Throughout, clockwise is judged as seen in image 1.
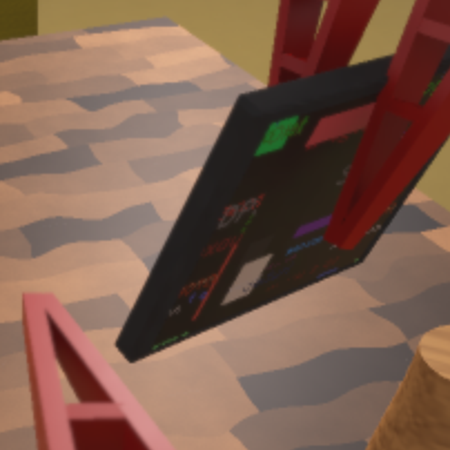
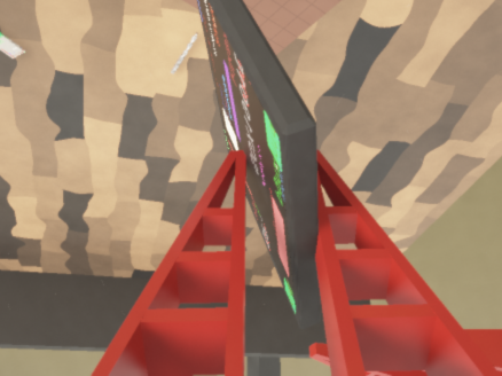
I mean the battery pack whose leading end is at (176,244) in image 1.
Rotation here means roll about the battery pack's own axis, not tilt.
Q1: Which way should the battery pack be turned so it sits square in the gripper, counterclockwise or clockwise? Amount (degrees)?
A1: Counterclockwise, 18.6°
